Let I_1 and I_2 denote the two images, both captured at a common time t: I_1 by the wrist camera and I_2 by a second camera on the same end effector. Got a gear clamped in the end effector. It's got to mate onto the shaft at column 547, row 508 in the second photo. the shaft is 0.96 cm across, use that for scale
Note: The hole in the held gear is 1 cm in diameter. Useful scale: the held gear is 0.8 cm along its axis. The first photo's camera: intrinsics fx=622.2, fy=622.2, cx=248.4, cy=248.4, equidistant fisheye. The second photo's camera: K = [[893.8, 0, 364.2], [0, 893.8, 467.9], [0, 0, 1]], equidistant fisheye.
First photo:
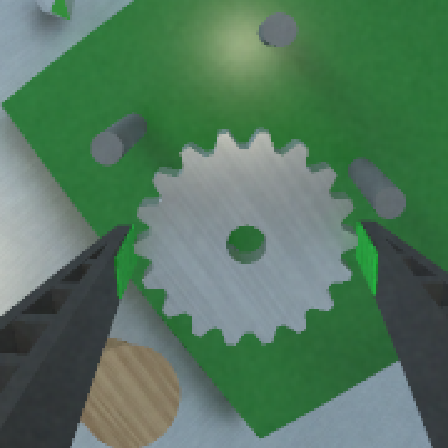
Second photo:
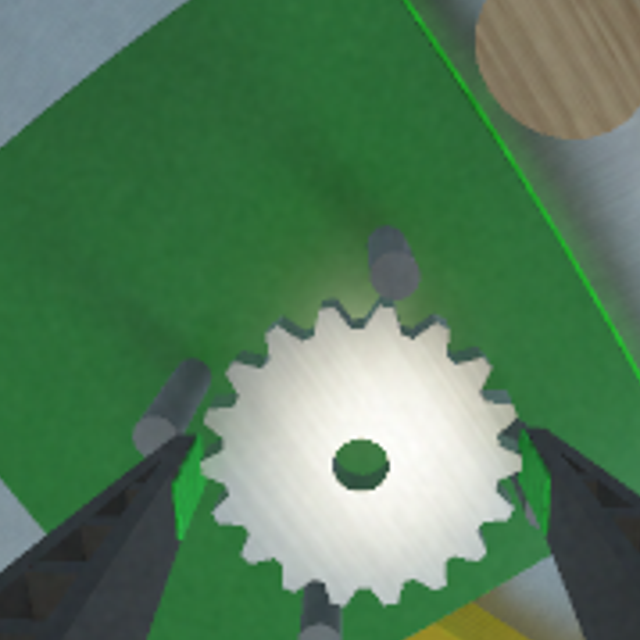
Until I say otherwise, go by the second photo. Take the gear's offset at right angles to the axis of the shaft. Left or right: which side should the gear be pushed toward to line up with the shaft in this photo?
right
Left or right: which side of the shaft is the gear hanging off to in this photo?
left
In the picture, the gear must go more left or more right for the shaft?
More right
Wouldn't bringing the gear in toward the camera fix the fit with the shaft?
No
